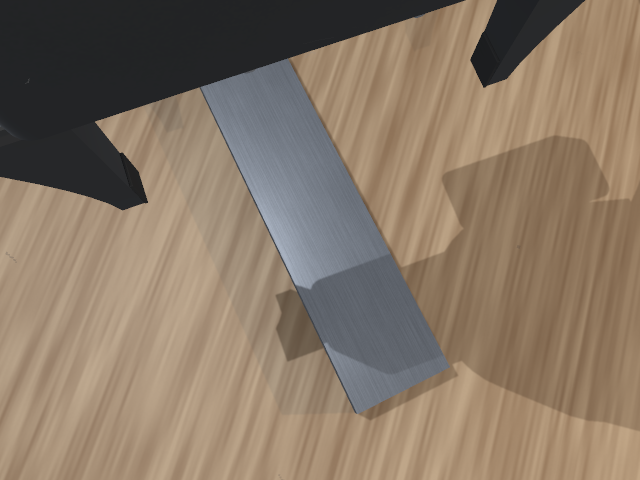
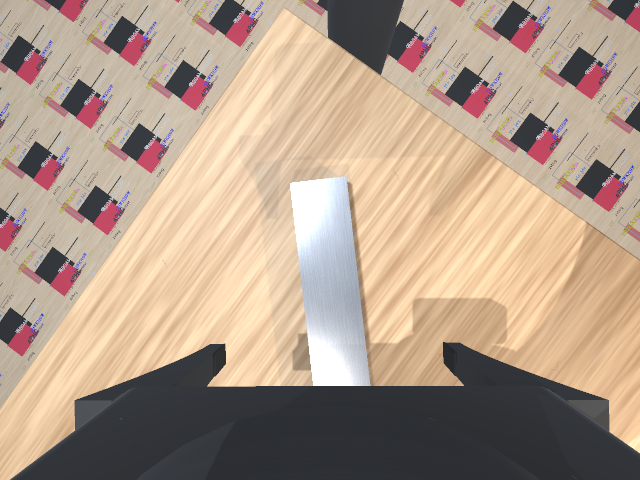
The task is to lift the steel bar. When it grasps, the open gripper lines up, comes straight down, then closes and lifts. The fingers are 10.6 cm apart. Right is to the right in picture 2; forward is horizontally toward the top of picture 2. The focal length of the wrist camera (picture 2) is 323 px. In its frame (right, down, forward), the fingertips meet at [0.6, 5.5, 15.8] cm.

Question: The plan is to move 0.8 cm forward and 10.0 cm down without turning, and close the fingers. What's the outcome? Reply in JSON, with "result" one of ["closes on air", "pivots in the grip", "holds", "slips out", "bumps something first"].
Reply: {"result": "holds"}

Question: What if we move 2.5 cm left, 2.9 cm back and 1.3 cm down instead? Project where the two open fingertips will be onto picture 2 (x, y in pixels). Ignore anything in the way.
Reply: [188, 398] and [387, 398]

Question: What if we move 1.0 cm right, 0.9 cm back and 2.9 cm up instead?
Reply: [226, 401] and [493, 401]

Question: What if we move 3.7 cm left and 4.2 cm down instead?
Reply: [189, 328] and [358, 327]

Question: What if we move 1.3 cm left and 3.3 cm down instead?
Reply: [221, 333] and [400, 332]
